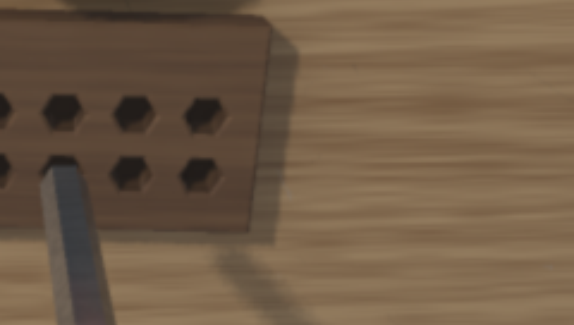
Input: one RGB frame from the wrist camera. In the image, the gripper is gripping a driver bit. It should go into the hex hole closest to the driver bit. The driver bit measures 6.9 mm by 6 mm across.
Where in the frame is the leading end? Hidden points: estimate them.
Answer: (63, 182)
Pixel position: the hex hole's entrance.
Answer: (64, 114)
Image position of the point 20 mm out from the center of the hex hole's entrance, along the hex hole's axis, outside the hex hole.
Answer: (63, 153)
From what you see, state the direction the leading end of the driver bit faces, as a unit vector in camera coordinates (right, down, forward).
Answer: [-0.09, -0.54, 0.84]
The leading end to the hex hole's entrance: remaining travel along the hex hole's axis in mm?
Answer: 32.3 mm
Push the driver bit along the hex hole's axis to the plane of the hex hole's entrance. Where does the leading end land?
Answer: (64, 113)
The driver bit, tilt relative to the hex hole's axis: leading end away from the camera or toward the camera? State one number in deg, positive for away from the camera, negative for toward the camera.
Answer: -9
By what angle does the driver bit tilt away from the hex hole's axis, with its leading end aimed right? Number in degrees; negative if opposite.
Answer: -6
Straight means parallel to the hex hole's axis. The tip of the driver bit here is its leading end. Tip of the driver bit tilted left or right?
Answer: Left
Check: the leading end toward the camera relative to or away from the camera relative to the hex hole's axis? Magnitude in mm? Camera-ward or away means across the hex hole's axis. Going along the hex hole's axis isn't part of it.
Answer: toward, 0.2 mm
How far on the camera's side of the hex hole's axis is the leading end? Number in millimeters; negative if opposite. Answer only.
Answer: +0.2
